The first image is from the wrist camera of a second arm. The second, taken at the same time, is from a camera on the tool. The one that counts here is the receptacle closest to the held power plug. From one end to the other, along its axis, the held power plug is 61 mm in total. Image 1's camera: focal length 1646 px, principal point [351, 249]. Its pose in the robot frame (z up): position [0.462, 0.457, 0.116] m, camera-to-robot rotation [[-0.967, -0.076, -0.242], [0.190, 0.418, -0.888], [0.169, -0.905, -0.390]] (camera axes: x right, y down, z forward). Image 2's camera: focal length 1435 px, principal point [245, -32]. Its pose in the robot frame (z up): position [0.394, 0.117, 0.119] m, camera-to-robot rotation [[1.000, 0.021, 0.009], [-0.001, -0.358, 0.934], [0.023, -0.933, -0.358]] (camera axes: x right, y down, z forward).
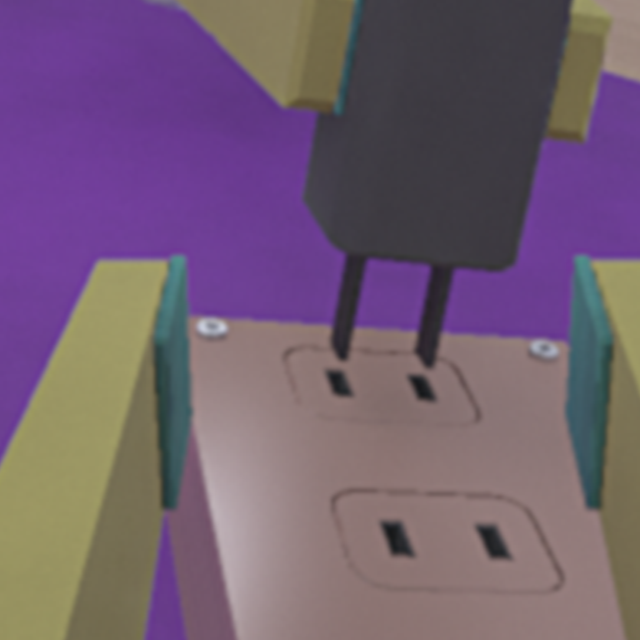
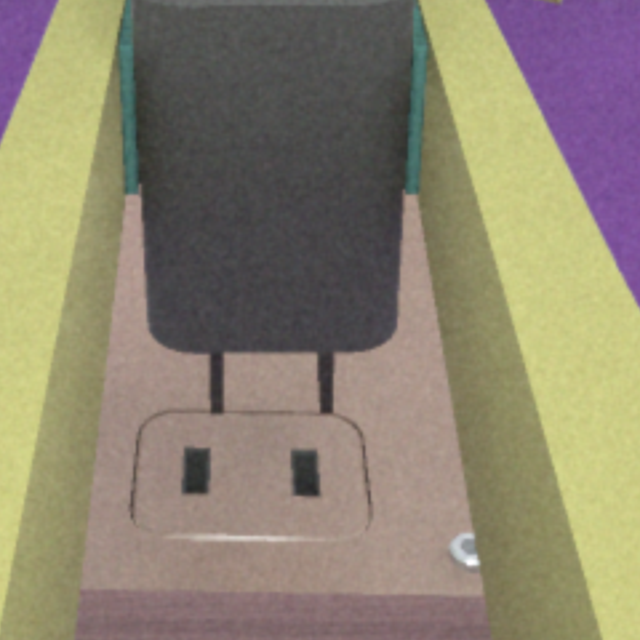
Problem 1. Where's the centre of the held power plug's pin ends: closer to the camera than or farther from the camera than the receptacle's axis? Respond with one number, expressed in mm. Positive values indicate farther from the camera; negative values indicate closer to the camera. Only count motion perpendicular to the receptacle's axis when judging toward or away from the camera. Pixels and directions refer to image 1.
-5.2
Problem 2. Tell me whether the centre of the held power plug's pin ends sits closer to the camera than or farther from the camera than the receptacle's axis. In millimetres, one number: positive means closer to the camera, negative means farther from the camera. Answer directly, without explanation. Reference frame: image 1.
5.2
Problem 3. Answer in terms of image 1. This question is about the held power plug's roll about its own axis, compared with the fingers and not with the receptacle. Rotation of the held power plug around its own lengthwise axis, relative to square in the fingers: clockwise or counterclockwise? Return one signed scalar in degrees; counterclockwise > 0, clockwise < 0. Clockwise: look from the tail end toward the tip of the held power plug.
0
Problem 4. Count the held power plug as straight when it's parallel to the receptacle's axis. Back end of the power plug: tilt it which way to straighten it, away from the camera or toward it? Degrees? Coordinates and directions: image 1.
Toward the camera, 7°
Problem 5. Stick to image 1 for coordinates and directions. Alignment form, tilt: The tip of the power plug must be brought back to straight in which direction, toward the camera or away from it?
The tip must be brought back 7° away from the camera.
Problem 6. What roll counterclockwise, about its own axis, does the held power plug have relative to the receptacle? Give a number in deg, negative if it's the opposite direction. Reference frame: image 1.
0
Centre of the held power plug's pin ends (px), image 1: [381, 358]
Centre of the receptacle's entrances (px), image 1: [380, 385]
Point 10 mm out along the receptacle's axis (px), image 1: [393, 325]
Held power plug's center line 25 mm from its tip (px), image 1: [413, 190]
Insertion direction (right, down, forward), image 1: [-0.17, 0.91, 0.39]
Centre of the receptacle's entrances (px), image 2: [250, 471]
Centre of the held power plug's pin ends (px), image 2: [271, 396]
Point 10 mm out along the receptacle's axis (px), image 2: [253, 400]
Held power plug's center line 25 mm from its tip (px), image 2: [271, 226]
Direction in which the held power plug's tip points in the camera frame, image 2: [0.01, 0.89, 0.46]
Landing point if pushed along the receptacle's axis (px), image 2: [269, 444]
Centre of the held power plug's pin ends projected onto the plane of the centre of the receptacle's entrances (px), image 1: [372, 400]
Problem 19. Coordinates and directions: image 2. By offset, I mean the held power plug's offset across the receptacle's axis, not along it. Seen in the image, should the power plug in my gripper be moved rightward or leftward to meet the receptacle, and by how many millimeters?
Leftward, 2.1 mm
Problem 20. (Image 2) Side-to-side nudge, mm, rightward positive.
-2.1 mm
